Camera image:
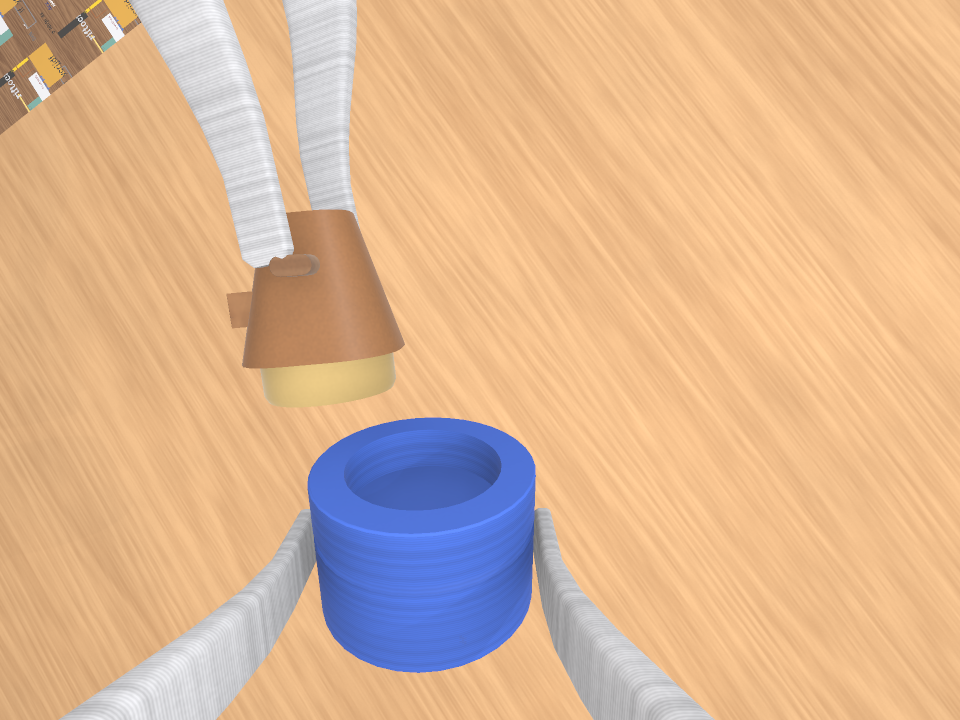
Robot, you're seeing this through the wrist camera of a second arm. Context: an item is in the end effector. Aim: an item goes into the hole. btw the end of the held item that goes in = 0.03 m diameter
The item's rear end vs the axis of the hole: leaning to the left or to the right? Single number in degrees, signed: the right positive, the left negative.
-3
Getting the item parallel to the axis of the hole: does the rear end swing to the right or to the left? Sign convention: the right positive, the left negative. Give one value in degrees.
+3
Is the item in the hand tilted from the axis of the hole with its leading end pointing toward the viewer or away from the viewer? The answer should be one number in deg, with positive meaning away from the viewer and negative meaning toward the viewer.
-11
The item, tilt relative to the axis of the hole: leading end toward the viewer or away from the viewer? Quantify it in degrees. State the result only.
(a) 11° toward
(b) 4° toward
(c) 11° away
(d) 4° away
a
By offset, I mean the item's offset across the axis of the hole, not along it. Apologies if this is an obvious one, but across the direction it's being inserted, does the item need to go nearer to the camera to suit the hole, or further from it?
nearer
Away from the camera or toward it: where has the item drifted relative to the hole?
Away from it
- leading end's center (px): (332, 391)
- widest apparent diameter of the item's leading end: 126 px
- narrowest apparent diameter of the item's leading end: 23 px
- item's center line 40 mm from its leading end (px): (309, 217)
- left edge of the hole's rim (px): (343, 473)
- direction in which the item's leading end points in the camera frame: [0.09, 0.98, 0.16]
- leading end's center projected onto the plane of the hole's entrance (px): (334, 411)
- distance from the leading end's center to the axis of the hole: 34.5 mm
